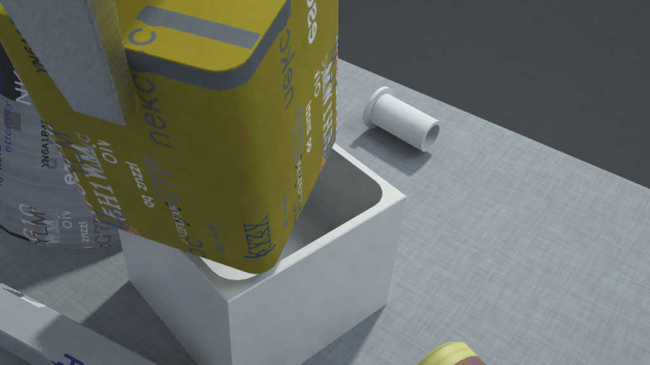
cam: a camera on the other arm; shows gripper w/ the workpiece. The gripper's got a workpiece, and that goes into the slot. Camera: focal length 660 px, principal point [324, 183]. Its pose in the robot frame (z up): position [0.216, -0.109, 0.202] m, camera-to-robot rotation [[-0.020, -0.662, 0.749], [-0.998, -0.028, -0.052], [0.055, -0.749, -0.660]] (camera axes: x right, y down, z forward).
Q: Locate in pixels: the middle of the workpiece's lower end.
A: [218, 169]

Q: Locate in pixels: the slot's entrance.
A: [255, 182]

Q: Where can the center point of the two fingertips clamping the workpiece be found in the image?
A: [185, 13]

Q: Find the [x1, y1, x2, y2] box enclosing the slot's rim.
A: [118, 103, 393, 289]

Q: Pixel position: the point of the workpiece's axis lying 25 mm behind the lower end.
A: [206, 115]

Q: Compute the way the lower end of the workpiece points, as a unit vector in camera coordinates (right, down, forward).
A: [0.01, 0.59, 0.81]

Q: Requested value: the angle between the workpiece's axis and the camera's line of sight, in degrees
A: 38.5

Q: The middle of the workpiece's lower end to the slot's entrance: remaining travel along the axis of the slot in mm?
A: 11.8 mm

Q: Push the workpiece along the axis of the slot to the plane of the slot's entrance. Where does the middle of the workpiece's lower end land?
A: [220, 197]

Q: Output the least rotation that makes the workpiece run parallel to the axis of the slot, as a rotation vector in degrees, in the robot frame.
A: [4, 12, 0]

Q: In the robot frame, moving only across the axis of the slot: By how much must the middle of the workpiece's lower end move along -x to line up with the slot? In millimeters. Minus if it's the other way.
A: -7.9

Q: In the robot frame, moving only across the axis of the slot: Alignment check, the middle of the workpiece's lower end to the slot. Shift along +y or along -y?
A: -y

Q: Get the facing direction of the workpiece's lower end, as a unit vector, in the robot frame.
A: [0.21, -0.07, -0.98]

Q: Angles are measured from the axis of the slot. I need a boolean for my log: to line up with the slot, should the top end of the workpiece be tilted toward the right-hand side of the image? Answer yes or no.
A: yes

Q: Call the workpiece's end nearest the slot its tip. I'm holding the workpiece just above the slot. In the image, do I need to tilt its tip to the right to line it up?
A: No

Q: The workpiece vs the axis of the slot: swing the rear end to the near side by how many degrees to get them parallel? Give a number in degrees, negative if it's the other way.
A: -11.8

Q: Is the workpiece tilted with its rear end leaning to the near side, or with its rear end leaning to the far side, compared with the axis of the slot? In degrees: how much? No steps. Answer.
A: 11.8 deg to the near side

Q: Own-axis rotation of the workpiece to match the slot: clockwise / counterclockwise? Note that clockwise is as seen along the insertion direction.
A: clockwise

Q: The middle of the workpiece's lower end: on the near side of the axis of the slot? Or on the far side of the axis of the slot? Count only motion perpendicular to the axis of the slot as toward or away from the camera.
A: near side

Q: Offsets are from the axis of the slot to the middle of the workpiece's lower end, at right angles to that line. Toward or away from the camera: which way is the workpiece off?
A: Toward the camera
